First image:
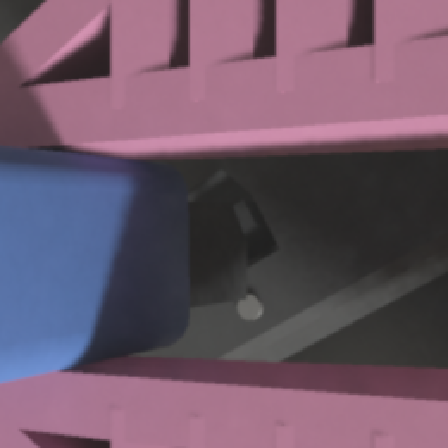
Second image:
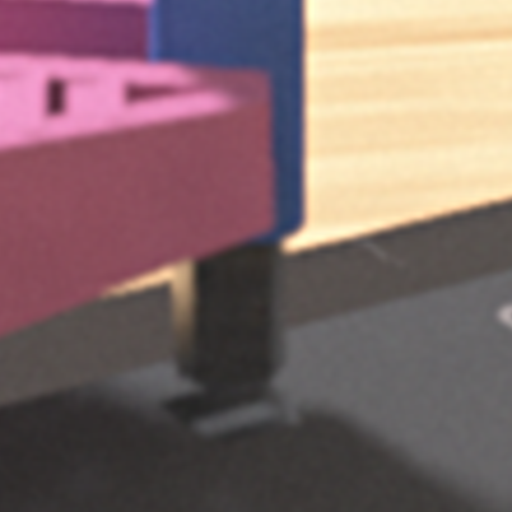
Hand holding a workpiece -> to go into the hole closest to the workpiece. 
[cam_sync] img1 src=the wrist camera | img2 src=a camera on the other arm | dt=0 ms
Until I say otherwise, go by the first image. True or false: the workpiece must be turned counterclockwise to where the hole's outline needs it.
True

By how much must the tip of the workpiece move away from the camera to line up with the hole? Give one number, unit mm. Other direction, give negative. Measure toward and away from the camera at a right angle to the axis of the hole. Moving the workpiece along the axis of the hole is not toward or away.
0

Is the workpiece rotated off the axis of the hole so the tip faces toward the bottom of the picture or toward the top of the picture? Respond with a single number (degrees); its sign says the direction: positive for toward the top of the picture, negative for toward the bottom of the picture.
0.6

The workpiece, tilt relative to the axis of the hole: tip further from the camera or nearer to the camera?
further

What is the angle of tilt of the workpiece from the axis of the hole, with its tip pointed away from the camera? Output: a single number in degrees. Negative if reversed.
1.6

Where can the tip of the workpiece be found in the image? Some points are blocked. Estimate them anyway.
(200, 250)

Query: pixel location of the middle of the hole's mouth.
(213, 231)

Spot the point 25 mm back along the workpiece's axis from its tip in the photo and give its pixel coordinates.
(10, 260)

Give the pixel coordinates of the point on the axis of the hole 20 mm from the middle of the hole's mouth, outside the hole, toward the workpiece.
(72, 230)

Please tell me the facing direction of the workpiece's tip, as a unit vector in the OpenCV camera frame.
[0.50, -0.03, 0.86]

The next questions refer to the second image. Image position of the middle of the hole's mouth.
(235, 409)

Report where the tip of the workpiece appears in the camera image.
(230, 363)

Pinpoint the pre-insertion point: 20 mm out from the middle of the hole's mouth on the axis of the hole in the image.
(241, 153)

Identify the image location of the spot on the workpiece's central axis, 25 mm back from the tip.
(227, 38)

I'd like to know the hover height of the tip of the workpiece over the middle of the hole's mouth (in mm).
3 mm

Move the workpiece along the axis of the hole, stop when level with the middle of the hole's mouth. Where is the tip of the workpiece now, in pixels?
(229, 399)

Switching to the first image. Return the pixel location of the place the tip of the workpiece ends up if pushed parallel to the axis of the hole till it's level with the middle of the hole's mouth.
(217, 250)
